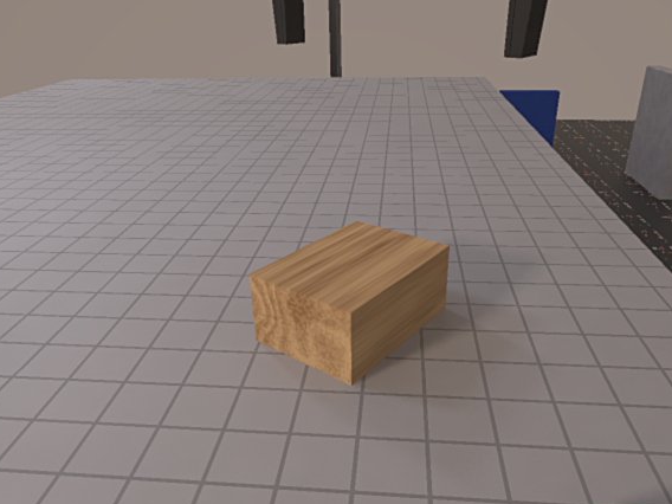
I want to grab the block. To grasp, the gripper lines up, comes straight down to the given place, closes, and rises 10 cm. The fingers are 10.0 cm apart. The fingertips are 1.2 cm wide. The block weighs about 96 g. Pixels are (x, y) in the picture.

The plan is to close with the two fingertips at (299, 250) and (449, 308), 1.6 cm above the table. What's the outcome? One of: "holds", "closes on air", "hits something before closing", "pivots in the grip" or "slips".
holds
